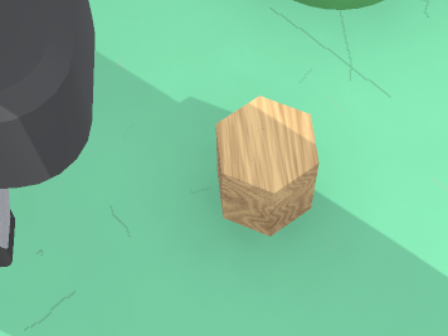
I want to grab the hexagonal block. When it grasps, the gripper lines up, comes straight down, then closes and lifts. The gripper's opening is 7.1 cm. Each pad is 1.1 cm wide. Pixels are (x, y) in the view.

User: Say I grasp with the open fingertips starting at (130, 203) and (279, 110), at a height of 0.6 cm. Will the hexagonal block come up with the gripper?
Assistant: No.
